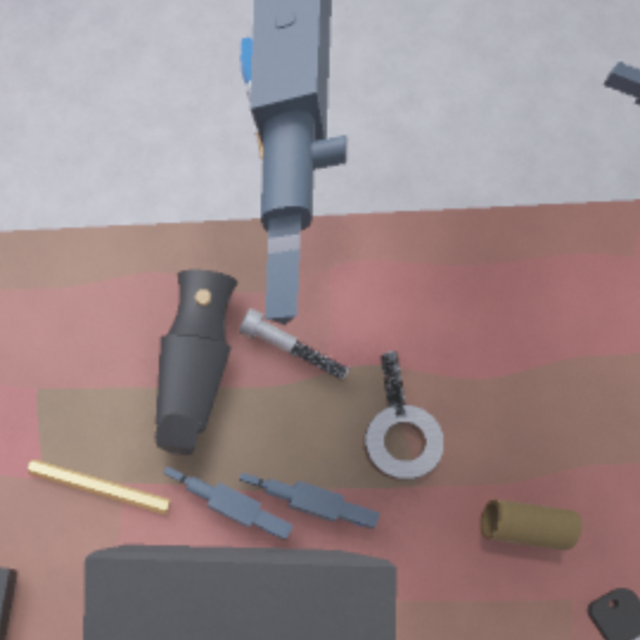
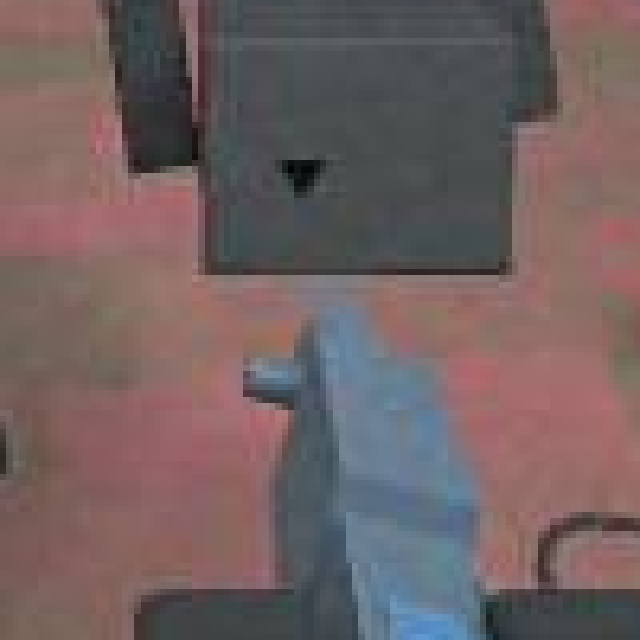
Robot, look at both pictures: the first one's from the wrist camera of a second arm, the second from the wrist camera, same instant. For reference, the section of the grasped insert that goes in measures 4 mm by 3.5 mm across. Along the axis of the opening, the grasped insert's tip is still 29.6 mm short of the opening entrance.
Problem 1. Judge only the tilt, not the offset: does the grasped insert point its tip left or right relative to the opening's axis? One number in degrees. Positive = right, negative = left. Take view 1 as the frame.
-1

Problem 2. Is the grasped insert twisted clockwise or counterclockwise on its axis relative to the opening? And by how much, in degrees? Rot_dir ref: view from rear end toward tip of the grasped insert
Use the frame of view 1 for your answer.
Unclear from this view: probably between 28° clockwise and 7° counterclockwise. A closer look or another angle would help.

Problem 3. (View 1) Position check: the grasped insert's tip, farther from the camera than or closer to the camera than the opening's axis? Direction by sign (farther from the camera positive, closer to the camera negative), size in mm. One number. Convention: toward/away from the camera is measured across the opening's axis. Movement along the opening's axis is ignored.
3

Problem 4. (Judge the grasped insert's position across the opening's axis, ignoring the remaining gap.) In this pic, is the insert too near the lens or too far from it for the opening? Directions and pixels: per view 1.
Too far

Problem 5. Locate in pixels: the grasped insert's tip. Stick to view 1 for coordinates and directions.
(282, 320)

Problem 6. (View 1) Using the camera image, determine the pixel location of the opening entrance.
(278, 551)

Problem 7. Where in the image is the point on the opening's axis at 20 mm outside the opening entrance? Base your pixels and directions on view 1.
(281, 389)

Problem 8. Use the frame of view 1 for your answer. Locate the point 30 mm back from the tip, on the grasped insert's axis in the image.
(291, 87)

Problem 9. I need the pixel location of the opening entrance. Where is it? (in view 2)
(301, 175)

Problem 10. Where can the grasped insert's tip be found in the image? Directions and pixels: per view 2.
(324, 300)

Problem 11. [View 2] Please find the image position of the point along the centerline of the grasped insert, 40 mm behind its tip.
(372, 537)

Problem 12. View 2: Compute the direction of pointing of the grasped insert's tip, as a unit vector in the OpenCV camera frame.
[0.03, -0.16, 0.99]

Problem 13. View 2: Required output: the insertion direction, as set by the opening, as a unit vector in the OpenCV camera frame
[0.02, -0.16, 0.99]

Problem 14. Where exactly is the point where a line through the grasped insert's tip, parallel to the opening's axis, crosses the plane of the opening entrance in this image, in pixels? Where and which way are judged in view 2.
(299, 201)

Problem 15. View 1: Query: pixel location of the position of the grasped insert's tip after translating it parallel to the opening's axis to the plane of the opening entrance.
(277, 550)

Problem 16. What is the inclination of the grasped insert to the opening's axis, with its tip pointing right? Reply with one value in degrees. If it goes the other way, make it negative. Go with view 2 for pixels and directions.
1
